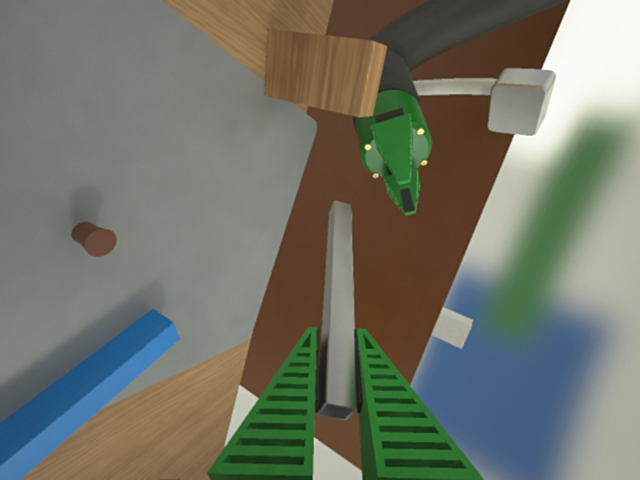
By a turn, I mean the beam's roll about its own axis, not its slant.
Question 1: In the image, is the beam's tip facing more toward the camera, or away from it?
away
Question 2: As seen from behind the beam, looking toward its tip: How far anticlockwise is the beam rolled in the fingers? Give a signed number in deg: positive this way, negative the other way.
-15.4
